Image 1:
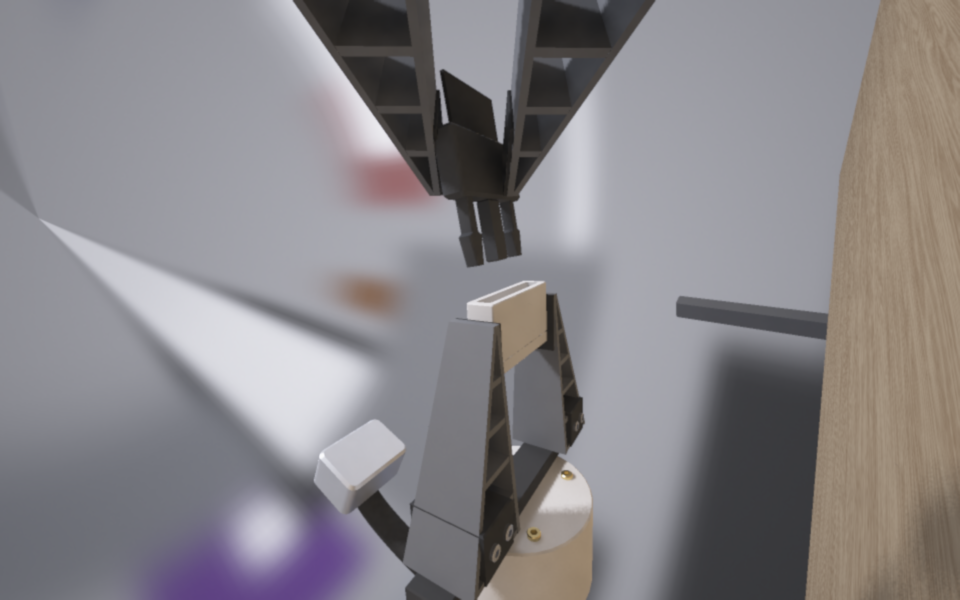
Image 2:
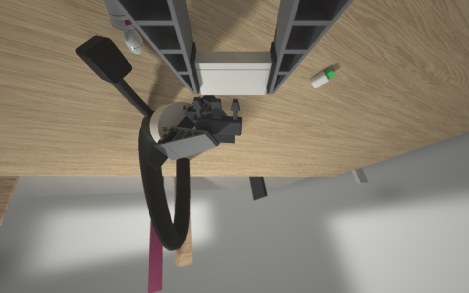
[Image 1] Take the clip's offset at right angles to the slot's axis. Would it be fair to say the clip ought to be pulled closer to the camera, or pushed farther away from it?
pushed

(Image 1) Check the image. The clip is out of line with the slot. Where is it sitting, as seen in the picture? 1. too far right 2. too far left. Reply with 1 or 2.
2

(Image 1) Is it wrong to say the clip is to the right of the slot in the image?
Yes

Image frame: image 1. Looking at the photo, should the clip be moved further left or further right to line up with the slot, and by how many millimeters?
Further right, 4.0 mm

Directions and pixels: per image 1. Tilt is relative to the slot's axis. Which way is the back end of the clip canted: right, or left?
It's canted left.

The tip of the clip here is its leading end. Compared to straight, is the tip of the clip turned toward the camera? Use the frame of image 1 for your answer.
Yes

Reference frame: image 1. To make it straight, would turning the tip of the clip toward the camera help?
No

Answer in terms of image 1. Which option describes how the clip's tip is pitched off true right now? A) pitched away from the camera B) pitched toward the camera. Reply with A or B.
B
